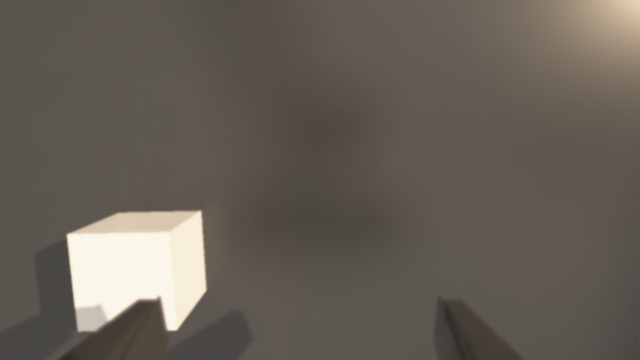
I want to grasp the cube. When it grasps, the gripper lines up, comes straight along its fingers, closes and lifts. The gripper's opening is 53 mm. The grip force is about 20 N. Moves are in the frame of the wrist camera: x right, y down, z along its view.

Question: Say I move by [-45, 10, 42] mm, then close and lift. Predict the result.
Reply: It's held firmly, and lifts cleanly.
